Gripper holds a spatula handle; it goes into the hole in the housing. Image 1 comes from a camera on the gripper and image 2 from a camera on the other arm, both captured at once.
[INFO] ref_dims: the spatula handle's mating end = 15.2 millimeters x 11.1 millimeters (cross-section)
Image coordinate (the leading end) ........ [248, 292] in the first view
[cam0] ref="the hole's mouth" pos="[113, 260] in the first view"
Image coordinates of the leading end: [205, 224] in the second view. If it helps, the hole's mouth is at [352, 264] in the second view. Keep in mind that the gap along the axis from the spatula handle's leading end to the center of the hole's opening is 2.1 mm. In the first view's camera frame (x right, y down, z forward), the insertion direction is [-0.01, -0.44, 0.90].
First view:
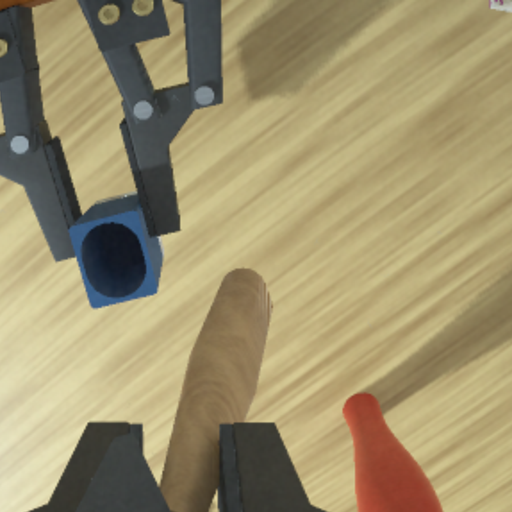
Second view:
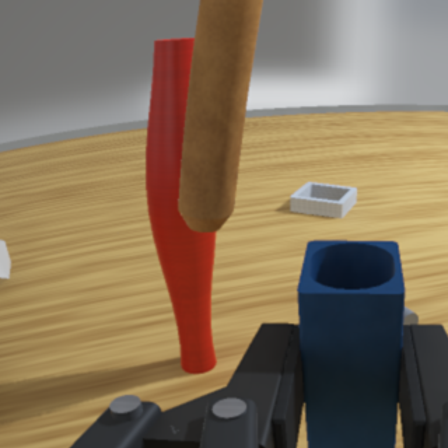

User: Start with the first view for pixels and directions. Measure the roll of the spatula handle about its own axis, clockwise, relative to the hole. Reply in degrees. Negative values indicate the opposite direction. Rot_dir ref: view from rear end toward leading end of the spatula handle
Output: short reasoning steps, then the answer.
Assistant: Across its leading end, its midline runs from [235, 296] to [260, 288]
Matched to the hole, that would run from [234, 295] to [261, 290]
So it's rolled about 8° counterclockwise
Answer: -8
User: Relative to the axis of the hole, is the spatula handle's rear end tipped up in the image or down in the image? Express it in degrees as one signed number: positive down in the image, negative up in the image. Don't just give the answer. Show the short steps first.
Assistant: Leading end at [248, 292]
50 mm back along its center line: [220, 381]
If it were straight, that would be at [269, 367]
The difference has a component of 15.5 px down in the image
At about 5.24 px/mm, that's 15.5 / 5.24 = 3.0 mm
Its rear end leans asin(3.0 / 50) = 3° that way, so its leading end points up in the image
Answer: +3
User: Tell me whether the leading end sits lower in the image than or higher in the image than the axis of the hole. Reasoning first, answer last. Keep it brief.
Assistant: Leading end at [248, 292], hole at [113, 260]
Gap along the axis ≈ 2.1 mm
Pushed straight in, it lands at [247, 290]
Its miss has a component of 30.7 px down in the image
Scale that way ≈ 3.97 px/mm
Offset = 30.7 / 3.97 = 7.7 mm
Answer: Lower
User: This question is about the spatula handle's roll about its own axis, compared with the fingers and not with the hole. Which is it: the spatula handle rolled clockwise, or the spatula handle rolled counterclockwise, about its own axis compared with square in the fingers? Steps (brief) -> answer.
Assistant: Across its leading end, its midline runs from [235, 296] to [260, 288]
Square in the fingers, that would run from [234, 291] to [261, 293]
So it's rolled about 22° counterclockwise
Answer: Counterclockwise
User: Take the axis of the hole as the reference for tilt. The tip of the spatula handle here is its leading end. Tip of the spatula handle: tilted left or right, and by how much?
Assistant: Right by 10°
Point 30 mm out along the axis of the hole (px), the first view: [98, 292]
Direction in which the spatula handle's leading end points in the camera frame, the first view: [0.17, -0.48, 0.86]
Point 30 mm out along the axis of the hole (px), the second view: [352, 92]
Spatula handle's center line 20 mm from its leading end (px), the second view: [214, 128]
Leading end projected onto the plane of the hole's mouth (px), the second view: [206, 233]
